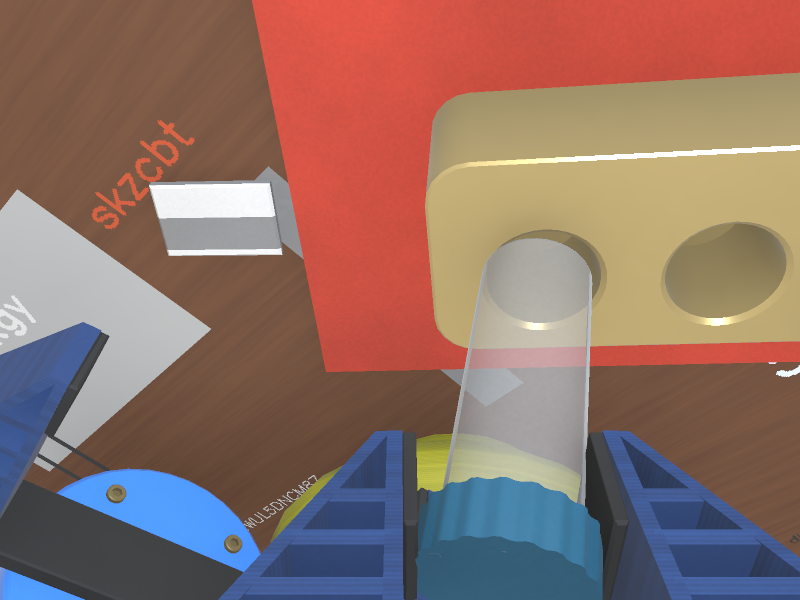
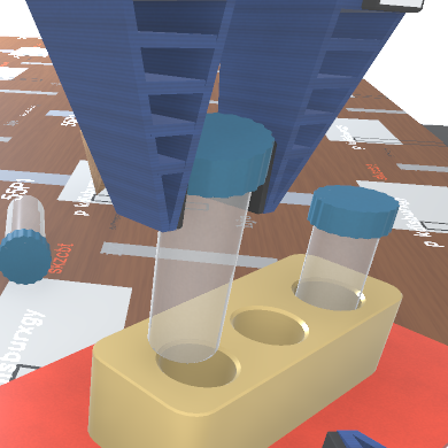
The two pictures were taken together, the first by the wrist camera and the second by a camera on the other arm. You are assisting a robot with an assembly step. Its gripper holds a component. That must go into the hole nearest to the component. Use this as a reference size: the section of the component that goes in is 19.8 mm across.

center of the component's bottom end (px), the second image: [182, 341]
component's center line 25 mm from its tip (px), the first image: [525, 380]
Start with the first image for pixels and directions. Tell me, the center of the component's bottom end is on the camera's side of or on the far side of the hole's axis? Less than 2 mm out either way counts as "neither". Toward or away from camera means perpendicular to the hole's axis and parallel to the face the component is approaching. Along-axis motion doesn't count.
camera's side
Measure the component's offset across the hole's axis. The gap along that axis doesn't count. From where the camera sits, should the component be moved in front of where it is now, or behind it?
behind
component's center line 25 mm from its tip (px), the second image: [194, 268]
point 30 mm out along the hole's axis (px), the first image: [557, 391]
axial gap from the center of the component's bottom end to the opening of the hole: 5 mm
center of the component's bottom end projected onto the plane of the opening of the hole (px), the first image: [534, 261]
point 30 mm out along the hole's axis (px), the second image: [214, 266]
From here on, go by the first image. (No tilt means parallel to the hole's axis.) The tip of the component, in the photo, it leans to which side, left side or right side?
right
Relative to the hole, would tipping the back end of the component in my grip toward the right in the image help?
Yes
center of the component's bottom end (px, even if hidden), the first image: [536, 277]
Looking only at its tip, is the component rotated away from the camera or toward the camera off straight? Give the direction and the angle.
Toward the camera, 5°
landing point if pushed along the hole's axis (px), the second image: [180, 356]
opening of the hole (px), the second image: [197, 361]
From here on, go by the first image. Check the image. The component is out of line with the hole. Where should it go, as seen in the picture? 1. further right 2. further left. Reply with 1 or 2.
1
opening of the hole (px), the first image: [543, 282]
